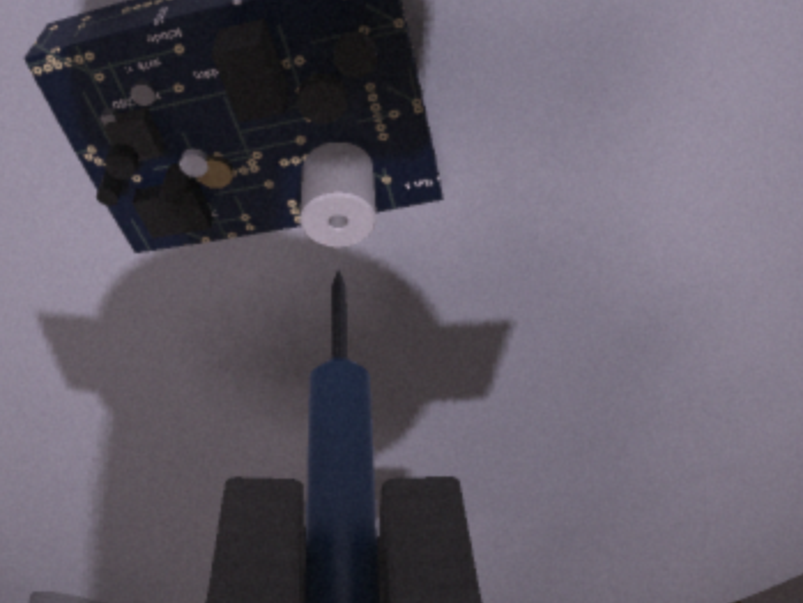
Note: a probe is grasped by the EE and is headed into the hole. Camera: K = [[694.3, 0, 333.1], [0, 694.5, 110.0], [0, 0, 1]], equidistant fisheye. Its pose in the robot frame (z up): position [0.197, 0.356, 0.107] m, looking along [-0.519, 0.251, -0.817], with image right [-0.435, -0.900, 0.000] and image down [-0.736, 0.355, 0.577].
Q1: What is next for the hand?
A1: It's lined up and straight, so guide it straight in.

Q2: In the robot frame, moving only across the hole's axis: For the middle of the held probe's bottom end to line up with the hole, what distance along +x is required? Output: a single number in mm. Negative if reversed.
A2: 0

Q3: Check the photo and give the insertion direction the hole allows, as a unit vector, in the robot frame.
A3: [0.00, 0.00, -1.00]

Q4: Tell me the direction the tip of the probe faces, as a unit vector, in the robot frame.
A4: [0.00, 0.00, -1.00]

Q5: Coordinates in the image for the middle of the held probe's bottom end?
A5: (338, 270)

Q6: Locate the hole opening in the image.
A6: (338, 222)

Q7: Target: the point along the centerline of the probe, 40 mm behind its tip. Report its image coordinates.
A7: (341, 586)

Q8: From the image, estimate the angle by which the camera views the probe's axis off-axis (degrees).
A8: 48 degrees

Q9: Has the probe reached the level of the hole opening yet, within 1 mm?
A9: no

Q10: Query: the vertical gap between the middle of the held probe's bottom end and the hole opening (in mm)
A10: 9 mm

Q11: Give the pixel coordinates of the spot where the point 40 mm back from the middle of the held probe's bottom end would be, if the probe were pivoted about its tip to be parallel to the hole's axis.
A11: (340, 586)

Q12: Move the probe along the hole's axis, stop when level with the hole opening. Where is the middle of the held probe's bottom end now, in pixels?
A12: (338, 221)
